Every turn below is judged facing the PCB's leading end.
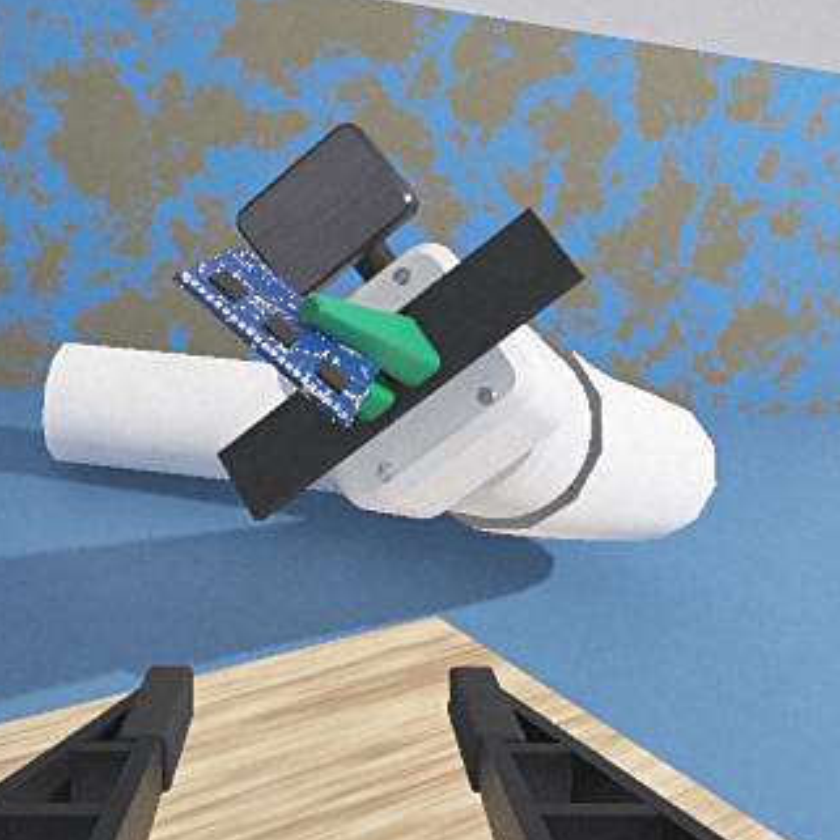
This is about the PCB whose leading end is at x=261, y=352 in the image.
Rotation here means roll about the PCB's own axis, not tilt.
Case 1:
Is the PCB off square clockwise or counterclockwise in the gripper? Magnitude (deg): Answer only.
Counterclockwise, 10°
